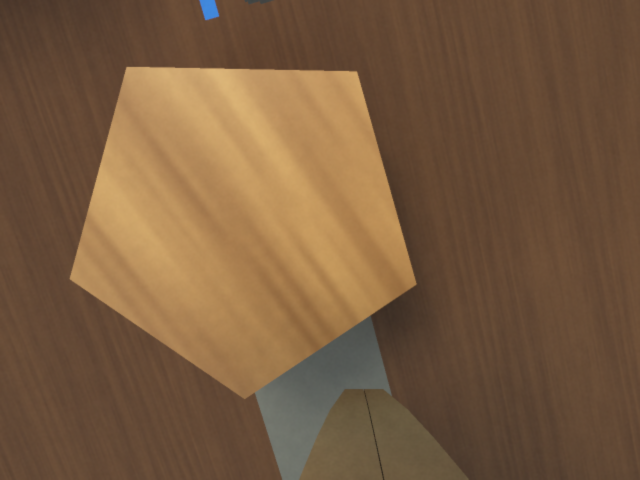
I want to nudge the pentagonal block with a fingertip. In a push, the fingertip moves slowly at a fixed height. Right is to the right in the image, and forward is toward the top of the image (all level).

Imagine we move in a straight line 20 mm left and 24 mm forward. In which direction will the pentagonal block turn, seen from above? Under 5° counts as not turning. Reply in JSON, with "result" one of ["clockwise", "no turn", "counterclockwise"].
{"result": "clockwise"}
